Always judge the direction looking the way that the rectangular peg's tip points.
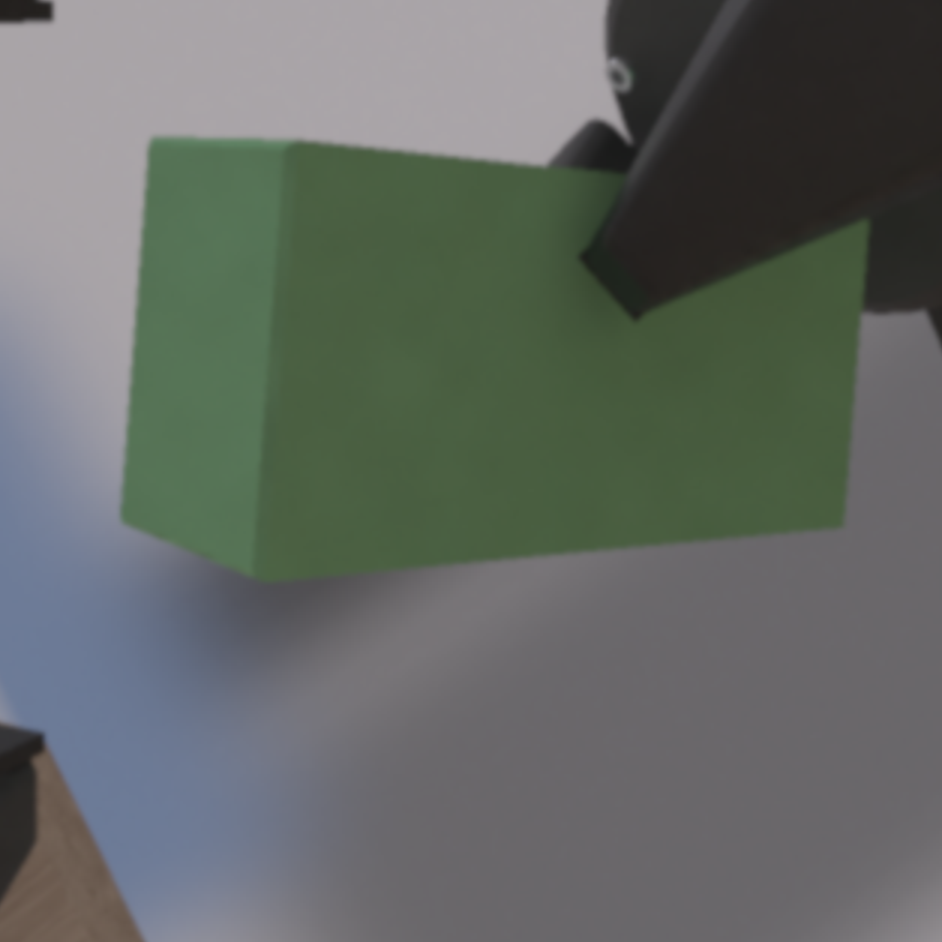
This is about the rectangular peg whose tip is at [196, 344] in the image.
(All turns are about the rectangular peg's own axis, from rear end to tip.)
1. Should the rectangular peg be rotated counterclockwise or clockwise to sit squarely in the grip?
clockwise
